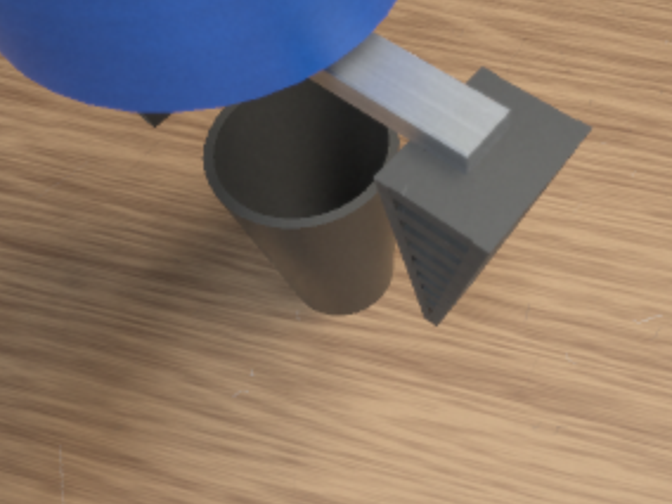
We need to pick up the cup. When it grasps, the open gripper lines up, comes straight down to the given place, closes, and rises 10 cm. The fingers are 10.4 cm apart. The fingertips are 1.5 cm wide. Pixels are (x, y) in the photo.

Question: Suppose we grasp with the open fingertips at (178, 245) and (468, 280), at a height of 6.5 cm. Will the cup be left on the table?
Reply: Yes
